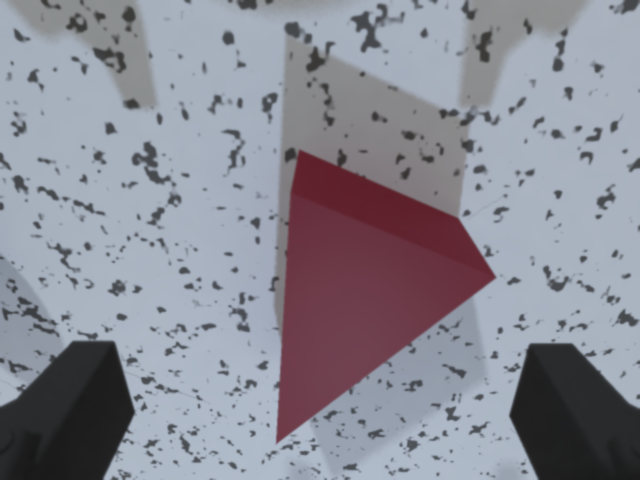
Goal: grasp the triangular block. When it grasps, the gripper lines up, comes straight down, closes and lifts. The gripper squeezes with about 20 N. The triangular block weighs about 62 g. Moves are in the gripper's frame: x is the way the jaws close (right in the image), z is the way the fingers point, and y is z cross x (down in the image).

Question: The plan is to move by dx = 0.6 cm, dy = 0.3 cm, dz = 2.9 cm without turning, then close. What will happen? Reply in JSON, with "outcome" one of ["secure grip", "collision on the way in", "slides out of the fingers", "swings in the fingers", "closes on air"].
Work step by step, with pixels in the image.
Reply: Open fingertips: (198, 305) and (497, 306)
Their height above the table: 3.0 cm
Way in: clear.
The fingers overlap it by 0.4 cm from their tips.
Width at the pads: 4.3 cm
Once gripped, the pads press on it about 20° from head-on.
Weight: about 62 g
Center of mass: (346, 283), 0.5 cm horizontally from the middle of where it's gripped
The pads can hold that.
Answer: {"outcome": "secure grip"}
